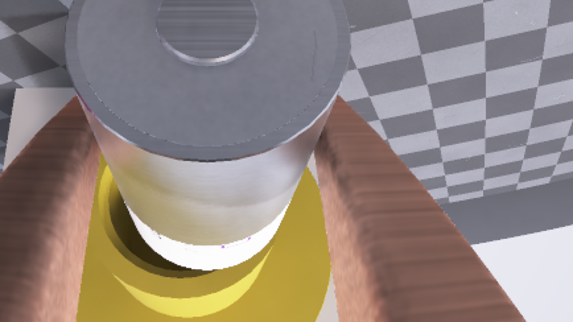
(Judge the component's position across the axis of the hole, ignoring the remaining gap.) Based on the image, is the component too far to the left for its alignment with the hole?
No

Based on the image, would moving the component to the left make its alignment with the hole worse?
No

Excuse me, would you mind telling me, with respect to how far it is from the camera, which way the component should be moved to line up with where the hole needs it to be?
Farther from the camera

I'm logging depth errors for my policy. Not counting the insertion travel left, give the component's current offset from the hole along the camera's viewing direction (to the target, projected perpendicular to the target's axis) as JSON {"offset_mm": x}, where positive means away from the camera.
{"offset_mm": -2.9}

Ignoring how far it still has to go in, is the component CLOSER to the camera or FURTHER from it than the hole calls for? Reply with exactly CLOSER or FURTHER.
CLOSER
